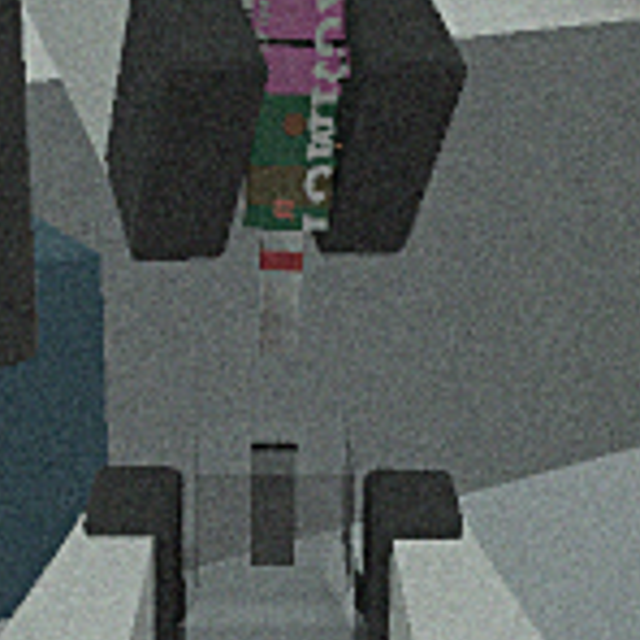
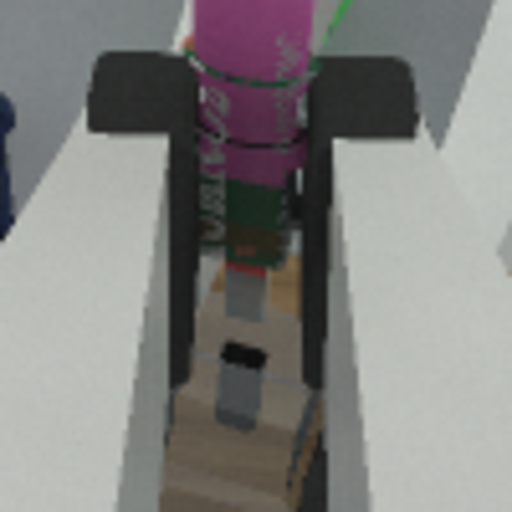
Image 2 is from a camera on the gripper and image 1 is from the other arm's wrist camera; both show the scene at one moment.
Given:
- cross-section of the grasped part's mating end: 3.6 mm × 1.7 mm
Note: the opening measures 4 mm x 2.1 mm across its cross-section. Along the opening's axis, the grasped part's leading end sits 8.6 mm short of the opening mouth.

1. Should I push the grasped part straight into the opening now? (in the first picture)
No. Tilt the grasped part's back end 2.9° to the left, pivoting on its bottom. Twist it 4.3° clockwise, as seen from its back end. Move the grasped part 1.0 mm toward the viewer. Then push it straight in.

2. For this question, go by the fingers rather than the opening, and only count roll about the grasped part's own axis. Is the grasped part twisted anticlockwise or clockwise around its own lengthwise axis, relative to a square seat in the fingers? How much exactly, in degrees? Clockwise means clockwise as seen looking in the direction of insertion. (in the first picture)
Hard to tell from this view: probably between 28.0° clockwise and 7.0° anticlockwise. I'd look again from closer, or from another side.
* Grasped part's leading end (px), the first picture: (275, 351)
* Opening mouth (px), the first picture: (274, 446)
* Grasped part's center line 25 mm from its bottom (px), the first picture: (294, 61)
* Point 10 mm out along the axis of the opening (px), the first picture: (275, 340)
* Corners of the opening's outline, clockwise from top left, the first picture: (251, 441), (296, 441), (296, 450), (251, 450)
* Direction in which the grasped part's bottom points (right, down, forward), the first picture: [-0.06, 0.92, 0.38]
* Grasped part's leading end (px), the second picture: (245, 312)
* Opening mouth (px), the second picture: (243, 355)
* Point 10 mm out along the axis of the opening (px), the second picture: (251, 294)
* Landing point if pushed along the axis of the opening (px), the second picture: (239, 364)
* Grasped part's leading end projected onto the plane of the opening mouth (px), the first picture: (274, 441)

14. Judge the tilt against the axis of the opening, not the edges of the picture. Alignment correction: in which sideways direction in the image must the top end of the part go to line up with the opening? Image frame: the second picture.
Right

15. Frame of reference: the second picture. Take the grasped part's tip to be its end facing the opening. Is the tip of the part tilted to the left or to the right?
The tip is tilted to the right.
